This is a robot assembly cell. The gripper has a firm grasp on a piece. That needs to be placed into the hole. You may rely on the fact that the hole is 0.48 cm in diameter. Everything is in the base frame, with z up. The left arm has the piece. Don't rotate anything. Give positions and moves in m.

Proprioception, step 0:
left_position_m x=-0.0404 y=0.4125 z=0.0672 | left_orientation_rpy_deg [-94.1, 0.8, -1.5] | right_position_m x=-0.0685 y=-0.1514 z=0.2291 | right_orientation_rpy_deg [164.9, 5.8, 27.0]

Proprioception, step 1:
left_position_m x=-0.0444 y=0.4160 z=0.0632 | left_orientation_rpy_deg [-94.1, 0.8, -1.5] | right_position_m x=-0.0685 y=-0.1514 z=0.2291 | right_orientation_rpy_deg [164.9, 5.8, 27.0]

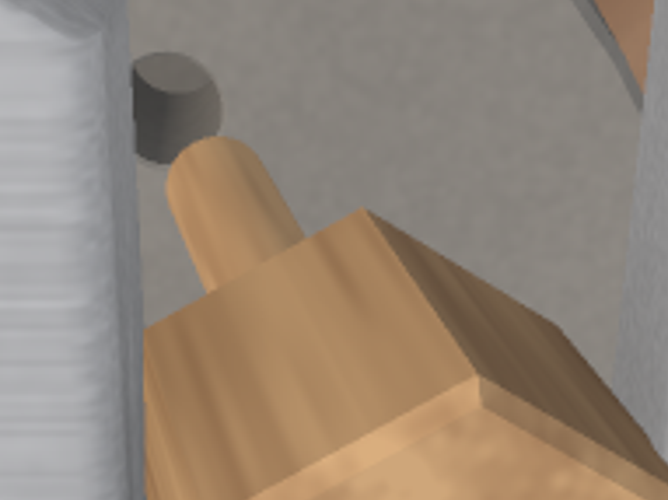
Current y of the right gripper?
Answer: -0.1514 m
